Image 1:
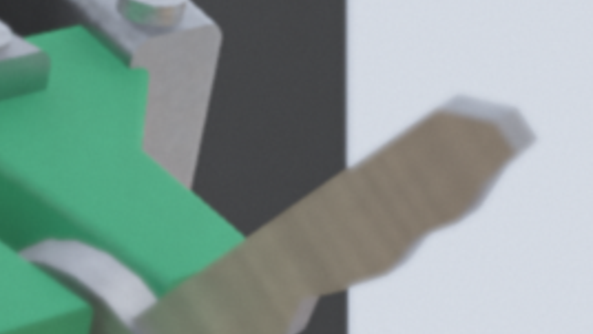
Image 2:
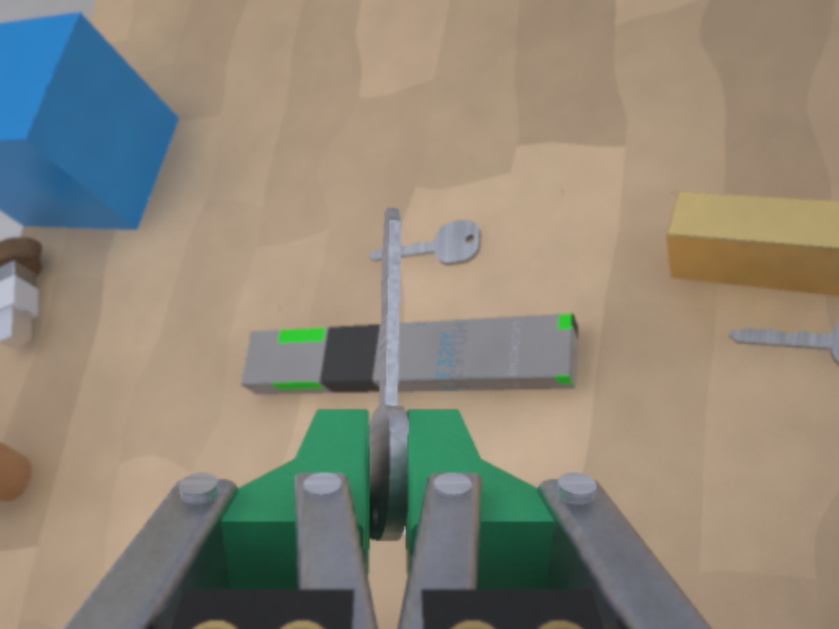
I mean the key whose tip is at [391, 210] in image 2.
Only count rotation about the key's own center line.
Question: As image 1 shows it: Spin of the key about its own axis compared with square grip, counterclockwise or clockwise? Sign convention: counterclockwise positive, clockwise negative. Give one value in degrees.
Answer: 11.5
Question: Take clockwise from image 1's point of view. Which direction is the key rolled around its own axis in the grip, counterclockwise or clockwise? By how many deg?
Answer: counterclockwise, 11.5°
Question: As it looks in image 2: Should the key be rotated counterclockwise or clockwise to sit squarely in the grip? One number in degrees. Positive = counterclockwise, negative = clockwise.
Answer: 11.5
